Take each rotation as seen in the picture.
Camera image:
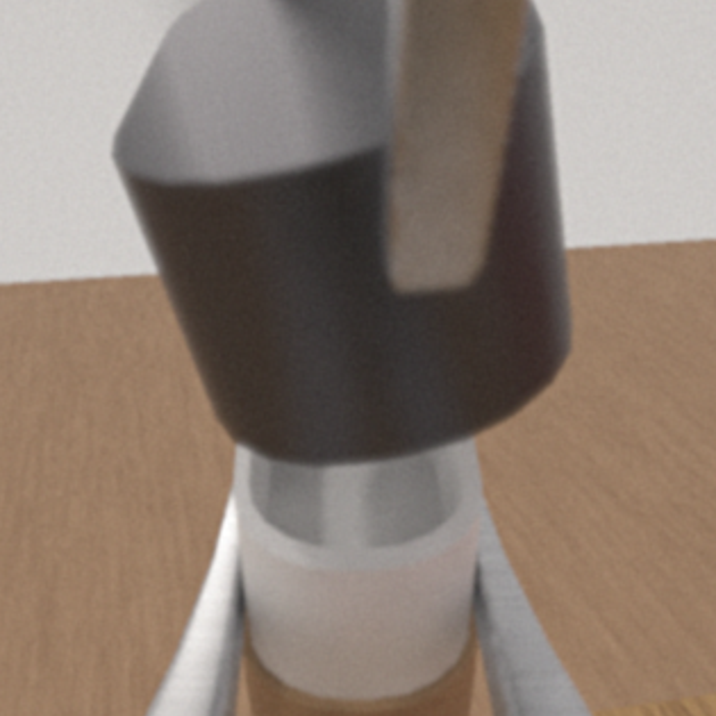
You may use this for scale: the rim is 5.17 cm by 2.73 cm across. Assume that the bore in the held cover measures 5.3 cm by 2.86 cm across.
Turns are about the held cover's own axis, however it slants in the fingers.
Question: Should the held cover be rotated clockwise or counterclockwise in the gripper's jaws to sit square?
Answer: Counterclockwise
